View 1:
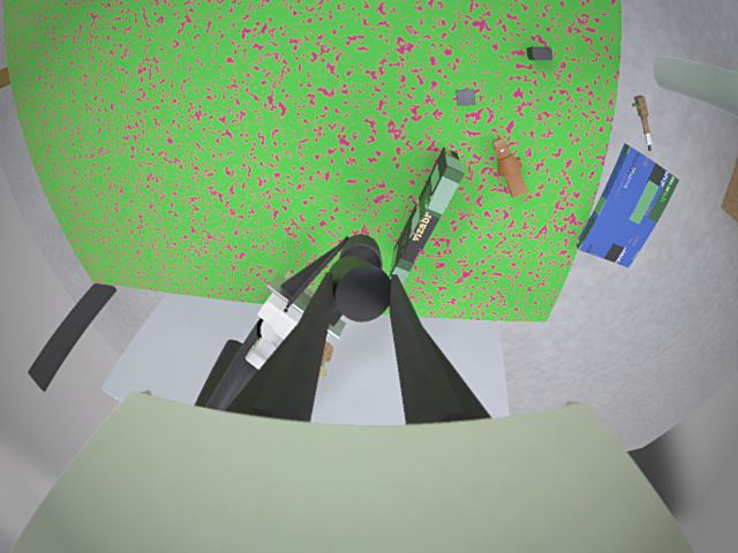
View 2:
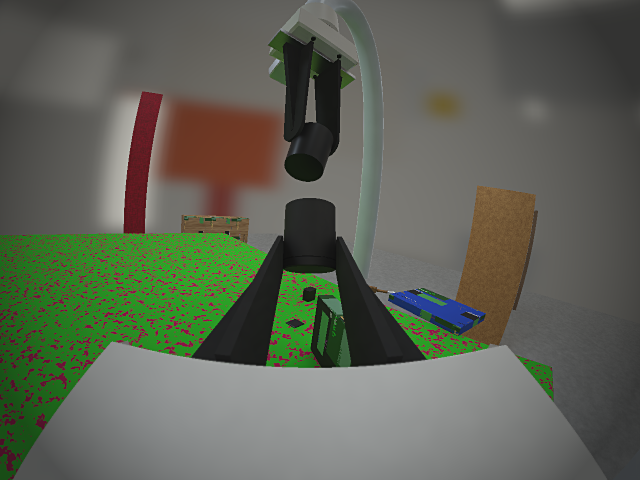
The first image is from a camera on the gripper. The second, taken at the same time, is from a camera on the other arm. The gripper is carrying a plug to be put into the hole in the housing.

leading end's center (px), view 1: (349, 277)
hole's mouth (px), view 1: (360, 266)
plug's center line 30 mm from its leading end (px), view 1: (362, 292)
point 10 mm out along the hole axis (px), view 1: (359, 270)
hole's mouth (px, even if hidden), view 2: (310, 208)
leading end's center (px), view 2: (303, 168)
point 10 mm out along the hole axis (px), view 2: (310, 194)
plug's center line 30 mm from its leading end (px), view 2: (312, 141)
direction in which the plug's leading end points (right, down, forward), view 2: [-0.18, 0.86, -0.48]
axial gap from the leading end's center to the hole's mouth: 28.6 mm
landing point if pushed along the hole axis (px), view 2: (302, 206)
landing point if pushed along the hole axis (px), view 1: (351, 265)
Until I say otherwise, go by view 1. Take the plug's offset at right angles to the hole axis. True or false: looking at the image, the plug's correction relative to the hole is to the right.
True
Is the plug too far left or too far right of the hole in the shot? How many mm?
Left, 6.4 mm
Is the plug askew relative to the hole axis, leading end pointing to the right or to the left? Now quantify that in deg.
left, 16 deg
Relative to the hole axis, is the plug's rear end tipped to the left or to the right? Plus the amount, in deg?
right, 16 deg
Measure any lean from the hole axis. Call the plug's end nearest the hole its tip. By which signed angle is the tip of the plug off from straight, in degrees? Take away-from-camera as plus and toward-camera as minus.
+5°
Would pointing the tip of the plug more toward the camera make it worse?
No
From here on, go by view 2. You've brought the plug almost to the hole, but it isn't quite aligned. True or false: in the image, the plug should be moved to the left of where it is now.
False
